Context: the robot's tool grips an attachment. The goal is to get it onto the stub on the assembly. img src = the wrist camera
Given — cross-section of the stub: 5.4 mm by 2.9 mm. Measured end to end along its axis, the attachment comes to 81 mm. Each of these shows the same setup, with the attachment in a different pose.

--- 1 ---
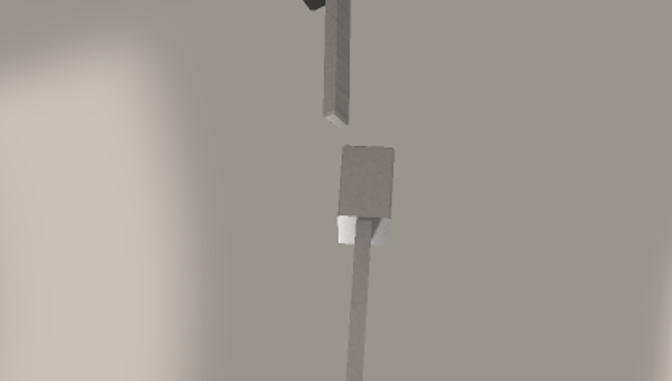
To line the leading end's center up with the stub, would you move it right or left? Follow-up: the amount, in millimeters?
6.0 mm left

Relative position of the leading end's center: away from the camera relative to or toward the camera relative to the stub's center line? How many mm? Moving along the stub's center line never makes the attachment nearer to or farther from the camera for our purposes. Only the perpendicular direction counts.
2.4 mm toward

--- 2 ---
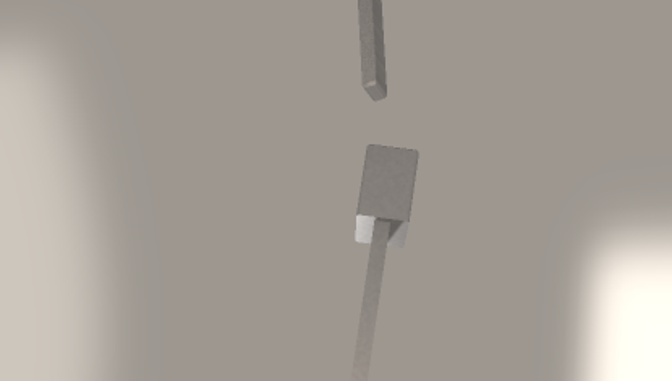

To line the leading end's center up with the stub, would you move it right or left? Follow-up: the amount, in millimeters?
2.2 mm left

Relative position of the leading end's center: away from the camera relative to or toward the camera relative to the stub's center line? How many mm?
5.3 mm away

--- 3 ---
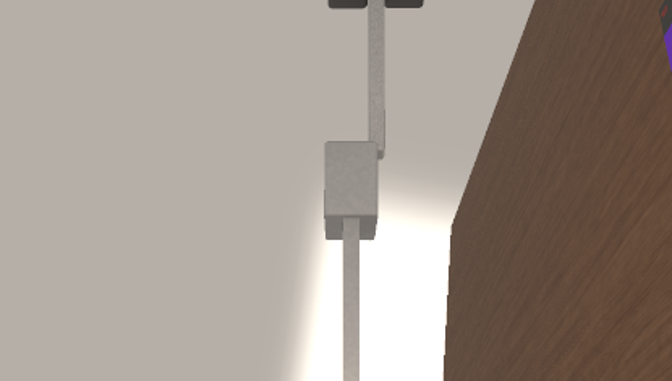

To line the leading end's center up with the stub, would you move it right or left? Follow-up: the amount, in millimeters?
4.8 mm right

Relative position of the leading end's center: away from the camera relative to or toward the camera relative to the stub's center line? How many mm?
0.8 mm toward

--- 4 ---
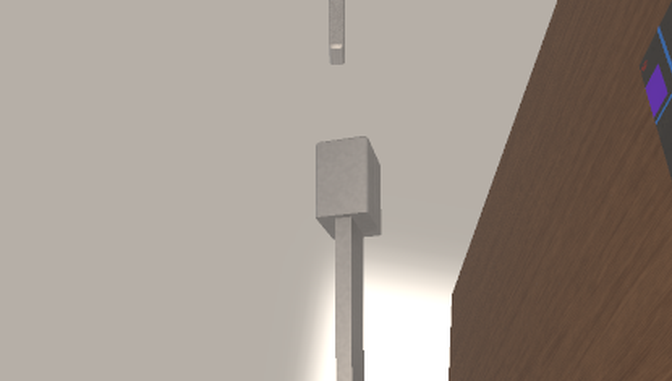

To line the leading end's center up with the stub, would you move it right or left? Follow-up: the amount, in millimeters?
2.4 mm left

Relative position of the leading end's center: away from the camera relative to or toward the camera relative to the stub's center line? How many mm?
0.1 mm away

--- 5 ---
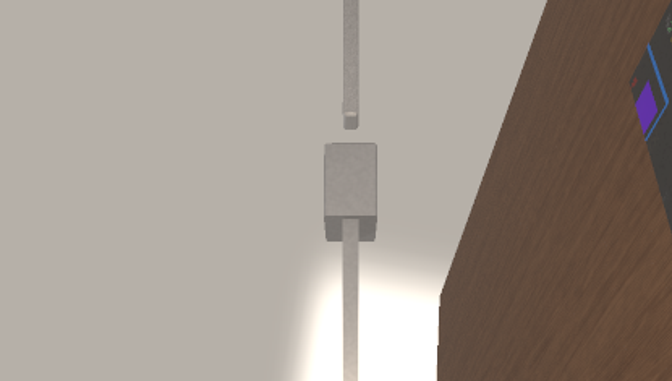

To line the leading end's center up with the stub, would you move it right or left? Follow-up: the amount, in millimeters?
0.0 mm

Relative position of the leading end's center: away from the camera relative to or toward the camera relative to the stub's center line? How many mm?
0.0 mm

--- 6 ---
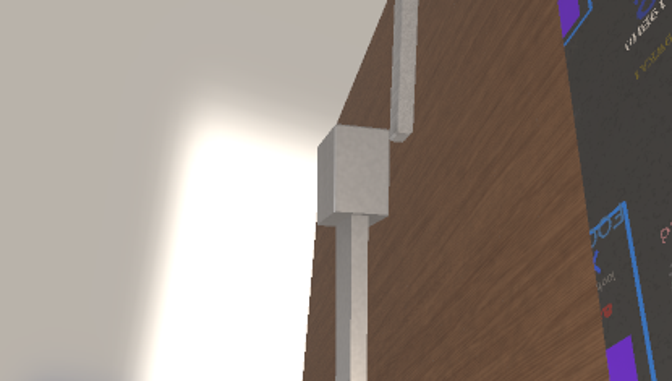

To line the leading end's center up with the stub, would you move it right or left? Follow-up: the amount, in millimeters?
8.2 mm right

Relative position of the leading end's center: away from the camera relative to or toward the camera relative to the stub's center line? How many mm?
4.5 mm toward

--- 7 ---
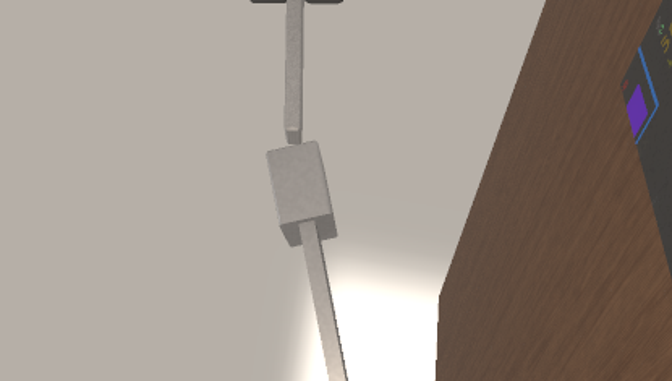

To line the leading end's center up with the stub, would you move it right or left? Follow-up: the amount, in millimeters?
0.6 mm left

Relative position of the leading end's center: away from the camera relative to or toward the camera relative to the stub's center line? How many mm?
1.3 mm away

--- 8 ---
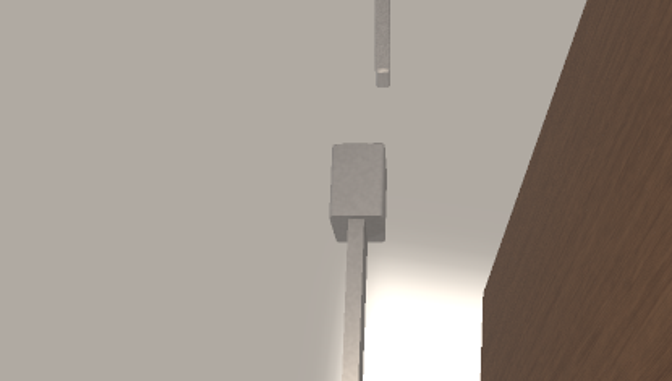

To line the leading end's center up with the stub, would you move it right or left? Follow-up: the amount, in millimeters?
4.2 mm right

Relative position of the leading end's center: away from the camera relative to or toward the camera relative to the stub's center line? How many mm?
2.3 mm toward
